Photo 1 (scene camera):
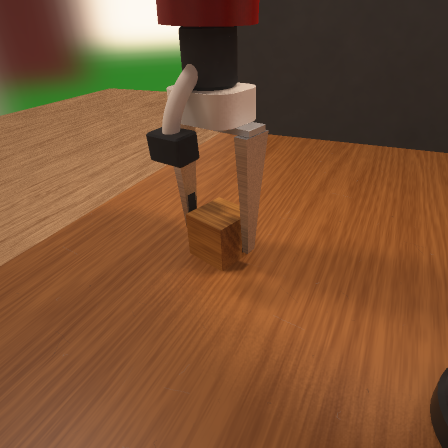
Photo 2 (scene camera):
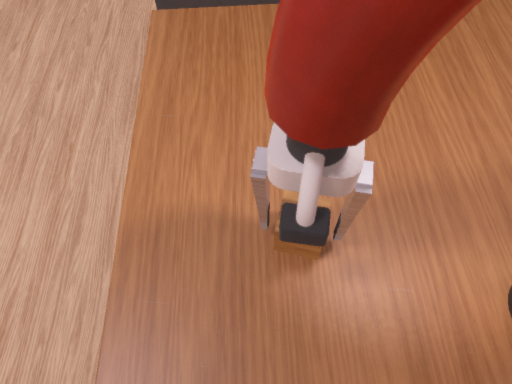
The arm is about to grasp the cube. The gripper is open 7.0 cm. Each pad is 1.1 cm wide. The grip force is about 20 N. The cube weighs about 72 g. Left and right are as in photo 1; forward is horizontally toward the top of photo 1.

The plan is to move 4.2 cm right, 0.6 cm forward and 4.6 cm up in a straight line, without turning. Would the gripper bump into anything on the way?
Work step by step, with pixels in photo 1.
Path of the gripper's tip: (218, 238) to (258, 196)
Height above the table: 1.9 cm to 6.5 cm
After 2.4 cm, a finger hits the cube at (204, 204).
Answer: Yes
